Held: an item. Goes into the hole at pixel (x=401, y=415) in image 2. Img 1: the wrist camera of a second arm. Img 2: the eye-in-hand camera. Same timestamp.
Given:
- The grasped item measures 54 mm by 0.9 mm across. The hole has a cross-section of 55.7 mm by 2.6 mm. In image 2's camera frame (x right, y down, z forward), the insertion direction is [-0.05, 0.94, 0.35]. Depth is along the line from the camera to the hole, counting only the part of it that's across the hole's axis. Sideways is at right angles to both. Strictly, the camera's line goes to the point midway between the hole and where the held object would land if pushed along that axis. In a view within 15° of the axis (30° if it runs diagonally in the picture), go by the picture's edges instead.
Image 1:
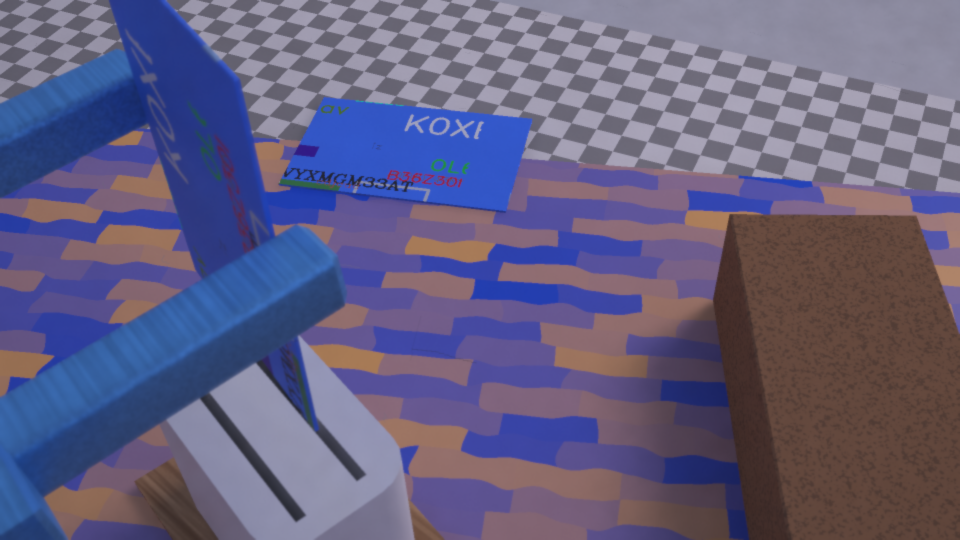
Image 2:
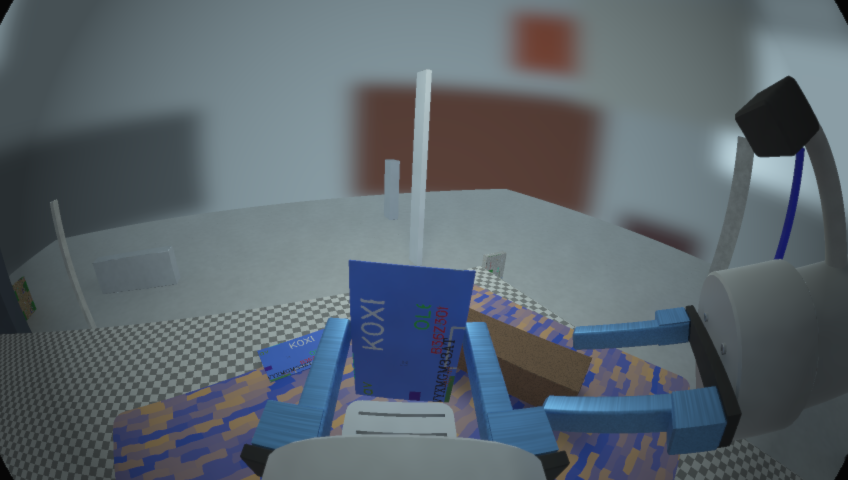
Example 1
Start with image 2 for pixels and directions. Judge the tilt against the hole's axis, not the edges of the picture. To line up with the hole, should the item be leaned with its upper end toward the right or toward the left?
Its upper end should be leaned toward the left.

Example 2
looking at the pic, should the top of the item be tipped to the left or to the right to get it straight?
left

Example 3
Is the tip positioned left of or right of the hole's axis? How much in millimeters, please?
0 mm

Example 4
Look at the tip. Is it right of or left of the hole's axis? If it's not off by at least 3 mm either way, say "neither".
neither

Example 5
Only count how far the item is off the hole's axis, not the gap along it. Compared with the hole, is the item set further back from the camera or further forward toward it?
Further forward

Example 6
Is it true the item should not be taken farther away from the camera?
No

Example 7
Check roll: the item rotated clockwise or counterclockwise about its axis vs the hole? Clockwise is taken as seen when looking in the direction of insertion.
clockwise

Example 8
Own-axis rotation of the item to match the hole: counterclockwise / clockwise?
counterclockwise

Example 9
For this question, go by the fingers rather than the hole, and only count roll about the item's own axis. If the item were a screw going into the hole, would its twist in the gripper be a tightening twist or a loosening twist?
It would be a tightening twist of 3 degrees.

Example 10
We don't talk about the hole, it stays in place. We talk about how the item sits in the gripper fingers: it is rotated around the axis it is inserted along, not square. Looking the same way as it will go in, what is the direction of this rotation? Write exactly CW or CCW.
CW

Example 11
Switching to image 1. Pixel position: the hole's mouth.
(294, 399)

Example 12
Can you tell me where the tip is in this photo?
(253, 344)

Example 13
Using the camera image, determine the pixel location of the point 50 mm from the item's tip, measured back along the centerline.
(203, 169)

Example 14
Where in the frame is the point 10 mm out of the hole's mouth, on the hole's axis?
(286, 372)

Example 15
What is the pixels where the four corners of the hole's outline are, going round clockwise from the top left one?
(229, 332), (239, 327), (366, 474), (356, 481)

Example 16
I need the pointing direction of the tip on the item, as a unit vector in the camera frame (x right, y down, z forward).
[0.01, 0.67, 0.74]

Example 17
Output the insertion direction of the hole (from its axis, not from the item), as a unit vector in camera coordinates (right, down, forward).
[0.03, 0.69, 0.72]

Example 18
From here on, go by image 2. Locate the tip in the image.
(402, 399)

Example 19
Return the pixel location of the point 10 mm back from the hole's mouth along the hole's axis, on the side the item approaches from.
(401, 406)

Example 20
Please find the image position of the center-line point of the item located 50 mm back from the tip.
(406, 333)

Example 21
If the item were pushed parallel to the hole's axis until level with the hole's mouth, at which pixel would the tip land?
(402, 422)

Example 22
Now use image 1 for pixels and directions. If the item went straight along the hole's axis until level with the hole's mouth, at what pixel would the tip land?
(273, 413)

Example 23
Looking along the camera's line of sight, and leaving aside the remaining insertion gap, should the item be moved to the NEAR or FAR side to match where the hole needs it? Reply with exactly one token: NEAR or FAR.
FAR
